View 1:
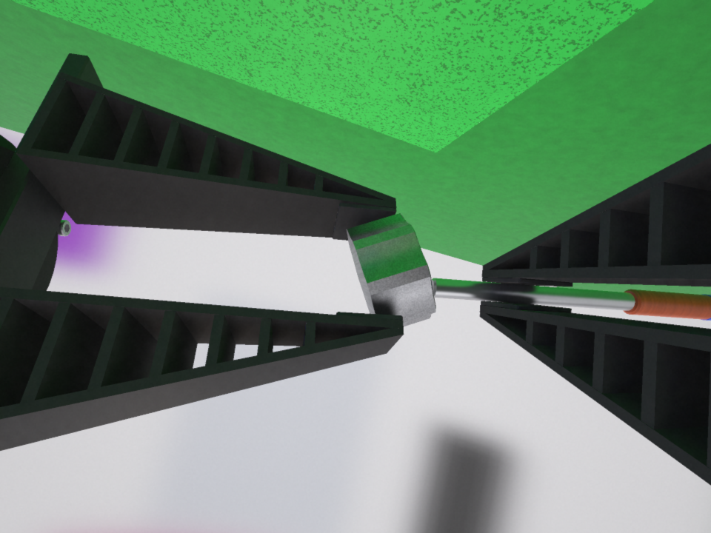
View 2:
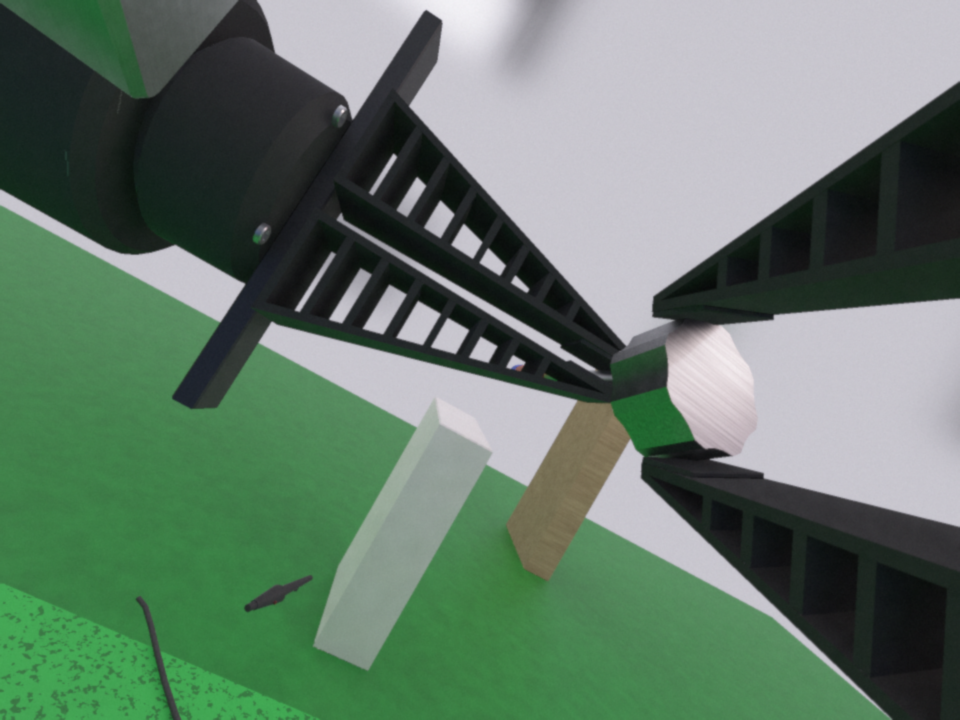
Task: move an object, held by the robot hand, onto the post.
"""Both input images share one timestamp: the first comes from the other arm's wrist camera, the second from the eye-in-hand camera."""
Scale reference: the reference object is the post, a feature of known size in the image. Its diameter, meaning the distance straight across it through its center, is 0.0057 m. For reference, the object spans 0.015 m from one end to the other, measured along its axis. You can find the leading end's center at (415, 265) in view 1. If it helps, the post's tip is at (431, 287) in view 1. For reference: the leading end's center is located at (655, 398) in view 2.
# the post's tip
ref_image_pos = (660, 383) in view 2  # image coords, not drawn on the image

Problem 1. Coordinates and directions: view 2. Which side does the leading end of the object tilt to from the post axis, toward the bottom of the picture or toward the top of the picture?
down
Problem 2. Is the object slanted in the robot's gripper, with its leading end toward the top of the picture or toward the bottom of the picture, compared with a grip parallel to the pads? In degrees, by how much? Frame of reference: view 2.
17° down
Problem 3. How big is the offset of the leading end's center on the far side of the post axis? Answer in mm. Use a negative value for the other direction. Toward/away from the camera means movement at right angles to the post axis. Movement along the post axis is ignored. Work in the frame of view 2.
-5.8
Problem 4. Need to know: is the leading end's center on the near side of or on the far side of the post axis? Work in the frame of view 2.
near side
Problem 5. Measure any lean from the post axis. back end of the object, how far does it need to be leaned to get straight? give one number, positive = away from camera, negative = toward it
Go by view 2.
-14°
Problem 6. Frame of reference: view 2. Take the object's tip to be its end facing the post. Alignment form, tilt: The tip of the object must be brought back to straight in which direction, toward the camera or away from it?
The tip must be brought back 14° away from the camera.
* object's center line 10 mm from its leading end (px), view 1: (380, 276)
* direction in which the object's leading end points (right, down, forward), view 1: [0.95, -0.29, 0.05]
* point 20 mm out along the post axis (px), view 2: (719, 387)
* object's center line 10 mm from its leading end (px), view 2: (691, 388)
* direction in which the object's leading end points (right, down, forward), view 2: [-0.52, 0.27, 0.81]
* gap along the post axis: 6.4 mm
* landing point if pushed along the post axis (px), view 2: (638, 396)
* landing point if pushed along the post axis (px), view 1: (437, 267)
